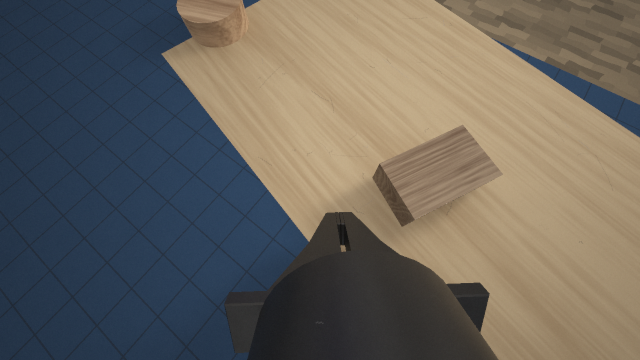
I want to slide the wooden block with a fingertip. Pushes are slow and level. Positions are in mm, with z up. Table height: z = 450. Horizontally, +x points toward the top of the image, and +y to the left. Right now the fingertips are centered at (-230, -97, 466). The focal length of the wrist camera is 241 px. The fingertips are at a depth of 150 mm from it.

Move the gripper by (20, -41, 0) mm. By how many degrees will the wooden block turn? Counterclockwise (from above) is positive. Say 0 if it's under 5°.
0
